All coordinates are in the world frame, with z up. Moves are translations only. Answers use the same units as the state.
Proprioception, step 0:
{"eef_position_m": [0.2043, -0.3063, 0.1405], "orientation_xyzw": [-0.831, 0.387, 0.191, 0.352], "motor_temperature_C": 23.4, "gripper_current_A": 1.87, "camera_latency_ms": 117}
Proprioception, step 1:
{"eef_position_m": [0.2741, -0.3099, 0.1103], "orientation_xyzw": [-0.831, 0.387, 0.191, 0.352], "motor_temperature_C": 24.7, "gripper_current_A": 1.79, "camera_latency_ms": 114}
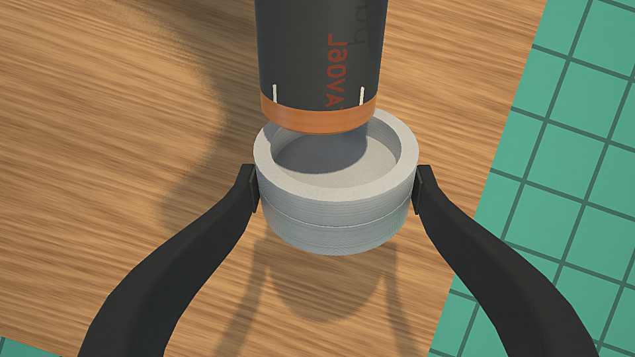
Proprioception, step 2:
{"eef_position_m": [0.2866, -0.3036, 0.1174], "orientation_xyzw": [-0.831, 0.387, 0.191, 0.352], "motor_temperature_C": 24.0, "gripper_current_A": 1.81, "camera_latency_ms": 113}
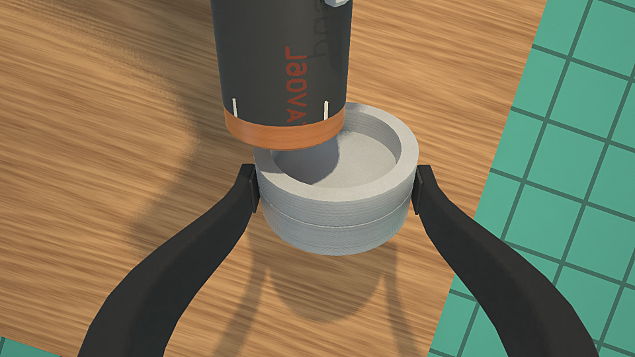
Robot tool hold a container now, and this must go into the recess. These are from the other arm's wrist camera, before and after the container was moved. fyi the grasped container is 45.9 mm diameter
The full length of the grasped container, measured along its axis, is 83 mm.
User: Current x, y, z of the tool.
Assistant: [0.2866, -0.3036, 0.1174]
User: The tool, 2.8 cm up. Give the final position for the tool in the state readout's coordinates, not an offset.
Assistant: [0.2866, -0.3036, 0.1454]
